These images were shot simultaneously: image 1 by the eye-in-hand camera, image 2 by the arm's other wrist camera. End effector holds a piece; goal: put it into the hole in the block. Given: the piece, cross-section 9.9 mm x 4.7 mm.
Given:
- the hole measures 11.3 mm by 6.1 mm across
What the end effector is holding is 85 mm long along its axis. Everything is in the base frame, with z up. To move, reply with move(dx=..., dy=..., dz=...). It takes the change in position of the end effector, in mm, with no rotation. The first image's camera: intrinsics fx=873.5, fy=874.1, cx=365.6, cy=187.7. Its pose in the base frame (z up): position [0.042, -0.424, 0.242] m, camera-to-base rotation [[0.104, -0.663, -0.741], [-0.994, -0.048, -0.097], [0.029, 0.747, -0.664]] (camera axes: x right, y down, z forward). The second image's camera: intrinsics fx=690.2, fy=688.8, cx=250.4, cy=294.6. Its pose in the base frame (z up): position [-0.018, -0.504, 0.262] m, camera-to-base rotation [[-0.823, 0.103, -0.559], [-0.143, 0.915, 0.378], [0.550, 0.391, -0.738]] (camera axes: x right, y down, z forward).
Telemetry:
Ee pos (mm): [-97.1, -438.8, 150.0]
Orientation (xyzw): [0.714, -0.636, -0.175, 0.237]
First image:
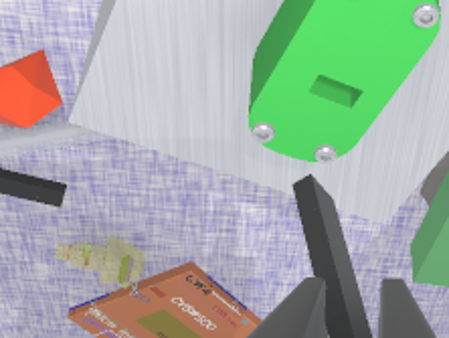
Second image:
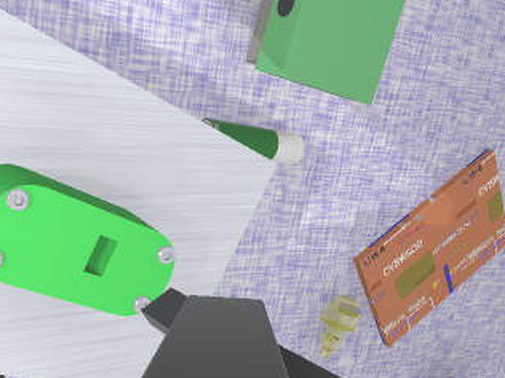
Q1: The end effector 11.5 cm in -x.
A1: move(dx=-115.0, dy=0.0, dz=0.0)
